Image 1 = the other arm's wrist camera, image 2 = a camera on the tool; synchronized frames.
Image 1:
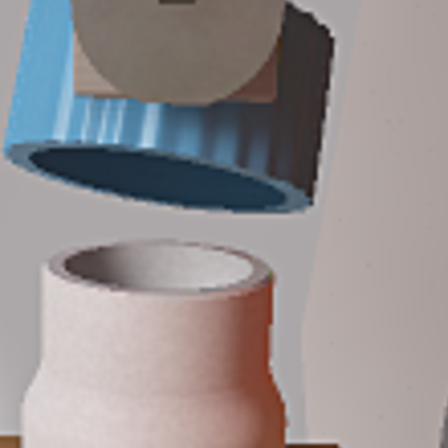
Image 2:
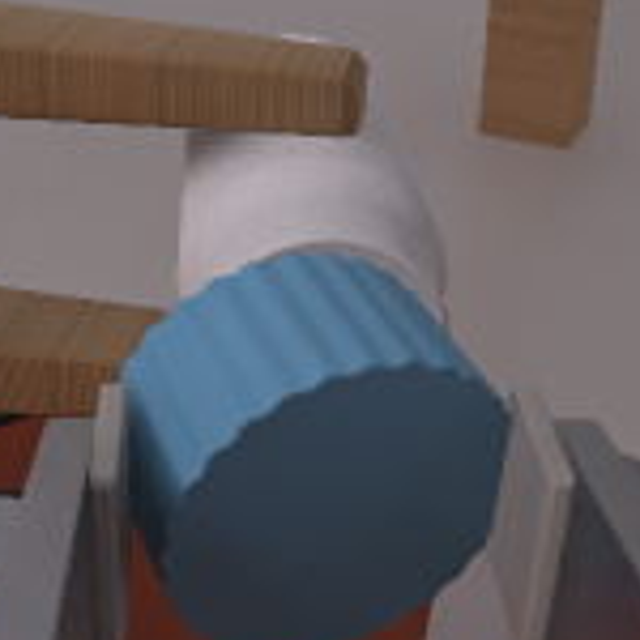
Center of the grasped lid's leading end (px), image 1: (157, 180)
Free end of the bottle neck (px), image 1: (158, 265)
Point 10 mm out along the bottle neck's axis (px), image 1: (160, 169)
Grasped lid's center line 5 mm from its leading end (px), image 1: (165, 130)
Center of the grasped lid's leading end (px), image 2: (274, 403)
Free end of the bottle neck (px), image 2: (324, 354)
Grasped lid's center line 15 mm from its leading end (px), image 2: (343, 514)
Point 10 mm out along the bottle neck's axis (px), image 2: (333, 408)
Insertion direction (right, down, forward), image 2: [0.00, -0.35, 0.94]
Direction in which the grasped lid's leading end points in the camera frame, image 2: [-0.33, -0.45, 0.83]
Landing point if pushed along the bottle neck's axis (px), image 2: (270, 351)
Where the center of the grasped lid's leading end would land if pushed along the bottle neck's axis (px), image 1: (155, 277)
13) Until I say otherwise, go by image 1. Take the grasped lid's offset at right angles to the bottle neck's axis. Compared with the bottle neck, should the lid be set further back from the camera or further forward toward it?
Further back
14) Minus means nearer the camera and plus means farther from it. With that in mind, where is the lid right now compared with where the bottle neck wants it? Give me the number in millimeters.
-5.1 mm
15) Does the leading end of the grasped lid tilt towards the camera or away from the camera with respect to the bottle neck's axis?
Towards
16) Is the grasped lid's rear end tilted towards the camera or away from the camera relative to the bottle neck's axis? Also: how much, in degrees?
Away, 19°
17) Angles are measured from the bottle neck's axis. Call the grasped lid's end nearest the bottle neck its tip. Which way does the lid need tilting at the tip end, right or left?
Right
